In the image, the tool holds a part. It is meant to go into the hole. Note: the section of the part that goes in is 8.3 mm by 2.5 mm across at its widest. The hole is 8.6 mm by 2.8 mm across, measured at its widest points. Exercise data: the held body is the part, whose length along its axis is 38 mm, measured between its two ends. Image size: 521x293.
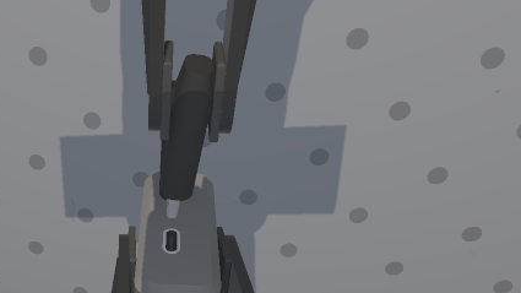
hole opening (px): (171, 240)
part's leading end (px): (172, 207)
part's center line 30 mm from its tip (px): (192, 99)
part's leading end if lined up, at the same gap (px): (173, 211)
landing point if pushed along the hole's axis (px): (170, 236)
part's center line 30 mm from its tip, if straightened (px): (179, 92)

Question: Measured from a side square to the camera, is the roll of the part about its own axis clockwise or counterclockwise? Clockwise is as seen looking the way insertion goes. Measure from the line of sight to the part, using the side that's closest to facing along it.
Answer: counterclockwise

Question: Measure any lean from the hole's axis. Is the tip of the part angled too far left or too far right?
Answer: Too far left

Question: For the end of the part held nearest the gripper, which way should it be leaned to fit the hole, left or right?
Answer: left

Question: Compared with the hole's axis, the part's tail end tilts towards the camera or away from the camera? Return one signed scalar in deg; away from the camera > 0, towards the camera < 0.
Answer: -5

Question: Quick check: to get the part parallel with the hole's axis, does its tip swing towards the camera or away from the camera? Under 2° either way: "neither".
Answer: towards

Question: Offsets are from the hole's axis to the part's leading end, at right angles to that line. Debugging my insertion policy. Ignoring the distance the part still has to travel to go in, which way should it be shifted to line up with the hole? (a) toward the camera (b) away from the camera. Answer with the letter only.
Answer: a
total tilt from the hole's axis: 8°
